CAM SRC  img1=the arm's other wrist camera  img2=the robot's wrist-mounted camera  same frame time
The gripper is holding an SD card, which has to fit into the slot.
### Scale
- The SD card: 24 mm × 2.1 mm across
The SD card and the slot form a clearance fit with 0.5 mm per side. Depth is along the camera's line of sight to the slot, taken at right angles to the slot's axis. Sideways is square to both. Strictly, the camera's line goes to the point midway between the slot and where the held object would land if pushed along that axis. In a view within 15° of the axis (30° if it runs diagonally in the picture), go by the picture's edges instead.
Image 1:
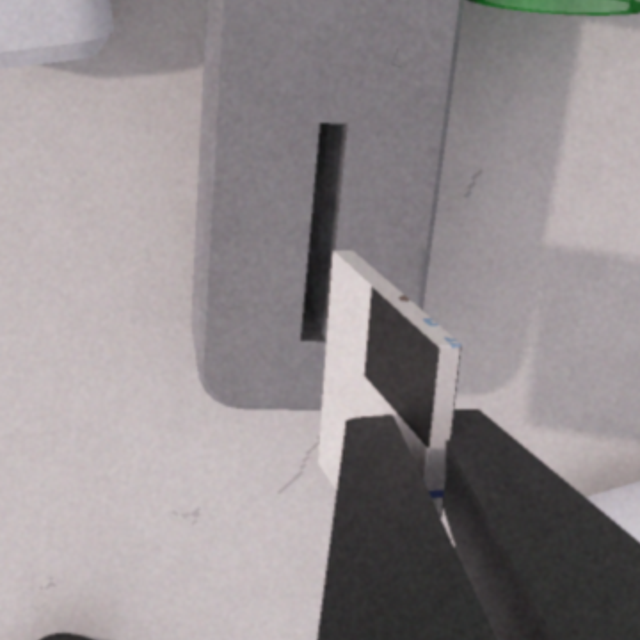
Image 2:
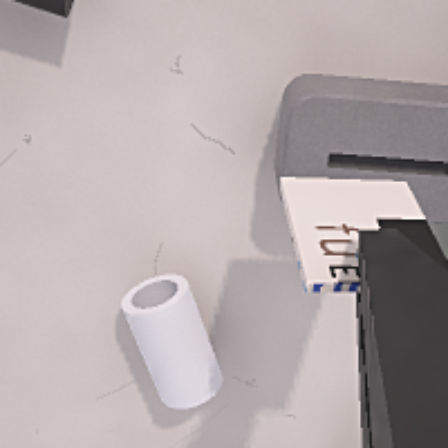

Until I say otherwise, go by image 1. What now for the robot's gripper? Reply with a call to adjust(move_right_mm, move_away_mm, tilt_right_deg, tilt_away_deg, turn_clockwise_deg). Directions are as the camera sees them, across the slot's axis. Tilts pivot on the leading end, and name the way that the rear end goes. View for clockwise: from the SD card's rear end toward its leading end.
adjust(4.1, -10.0, -8, 1, 1)
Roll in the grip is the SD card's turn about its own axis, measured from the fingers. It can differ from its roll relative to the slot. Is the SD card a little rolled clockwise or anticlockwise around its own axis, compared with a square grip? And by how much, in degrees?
6.2° clockwise
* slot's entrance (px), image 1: (323, 236)
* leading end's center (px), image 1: (334, 359)
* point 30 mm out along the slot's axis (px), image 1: (370, 337)
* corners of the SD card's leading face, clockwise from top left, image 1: (332, 250), (352, 250), (336, 461), (317, 462)
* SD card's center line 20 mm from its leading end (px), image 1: (392, 427)
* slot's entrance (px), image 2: (389, 164)
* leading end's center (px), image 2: (342, 183)
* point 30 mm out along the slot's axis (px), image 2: (426, 232)
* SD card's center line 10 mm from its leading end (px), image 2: (353, 211)
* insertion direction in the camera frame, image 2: [-0.03, -0.50, 0.87]
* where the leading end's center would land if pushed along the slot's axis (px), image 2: (336, 164)
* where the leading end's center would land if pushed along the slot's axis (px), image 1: (322, 327)
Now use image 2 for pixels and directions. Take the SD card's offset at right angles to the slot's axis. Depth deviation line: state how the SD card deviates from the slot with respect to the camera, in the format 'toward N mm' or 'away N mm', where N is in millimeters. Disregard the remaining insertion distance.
toward 5.0 mm
